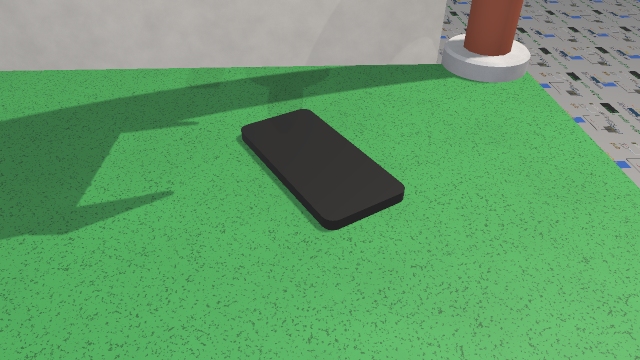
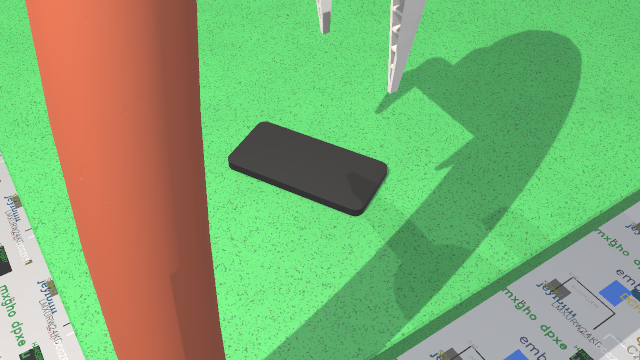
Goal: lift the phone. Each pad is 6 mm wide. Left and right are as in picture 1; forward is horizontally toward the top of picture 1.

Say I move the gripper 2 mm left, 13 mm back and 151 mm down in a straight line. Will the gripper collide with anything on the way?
Yes
